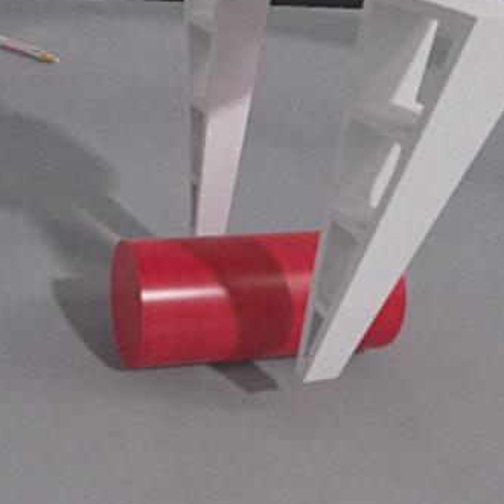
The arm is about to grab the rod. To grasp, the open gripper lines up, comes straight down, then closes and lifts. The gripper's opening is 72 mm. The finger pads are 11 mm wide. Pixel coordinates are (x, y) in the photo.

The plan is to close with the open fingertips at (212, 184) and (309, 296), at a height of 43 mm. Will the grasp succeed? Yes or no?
No
